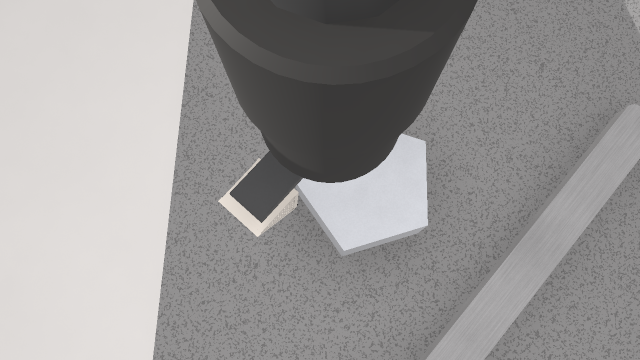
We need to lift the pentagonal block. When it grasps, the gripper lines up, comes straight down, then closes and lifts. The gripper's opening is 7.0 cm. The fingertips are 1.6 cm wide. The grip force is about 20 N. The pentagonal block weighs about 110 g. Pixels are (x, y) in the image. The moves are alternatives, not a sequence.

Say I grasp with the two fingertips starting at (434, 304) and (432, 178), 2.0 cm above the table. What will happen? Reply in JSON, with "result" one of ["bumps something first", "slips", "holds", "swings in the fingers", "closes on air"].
{"result": "bumps something first"}

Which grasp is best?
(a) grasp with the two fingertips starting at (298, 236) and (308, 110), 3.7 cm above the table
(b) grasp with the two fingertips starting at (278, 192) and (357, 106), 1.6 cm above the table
(b)

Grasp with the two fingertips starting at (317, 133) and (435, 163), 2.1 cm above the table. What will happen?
It's held firmly, and lifts cleanly.

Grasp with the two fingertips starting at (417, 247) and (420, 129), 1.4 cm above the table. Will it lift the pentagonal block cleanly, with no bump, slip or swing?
Yes

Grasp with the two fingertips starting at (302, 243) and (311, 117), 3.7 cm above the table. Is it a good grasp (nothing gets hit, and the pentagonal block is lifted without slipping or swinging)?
No

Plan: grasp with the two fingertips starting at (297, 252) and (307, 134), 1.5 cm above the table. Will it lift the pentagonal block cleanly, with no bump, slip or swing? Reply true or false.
false

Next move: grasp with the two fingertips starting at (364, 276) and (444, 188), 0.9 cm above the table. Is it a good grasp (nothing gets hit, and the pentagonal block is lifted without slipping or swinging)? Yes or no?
No

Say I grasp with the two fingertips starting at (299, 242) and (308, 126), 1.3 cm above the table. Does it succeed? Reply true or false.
false

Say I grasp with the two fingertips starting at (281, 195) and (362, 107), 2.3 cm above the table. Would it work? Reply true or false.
true

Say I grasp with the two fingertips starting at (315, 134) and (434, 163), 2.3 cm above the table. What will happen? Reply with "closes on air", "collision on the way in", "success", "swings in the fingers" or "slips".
success

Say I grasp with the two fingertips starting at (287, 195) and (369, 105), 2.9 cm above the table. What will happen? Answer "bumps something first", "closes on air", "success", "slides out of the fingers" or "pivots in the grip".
success
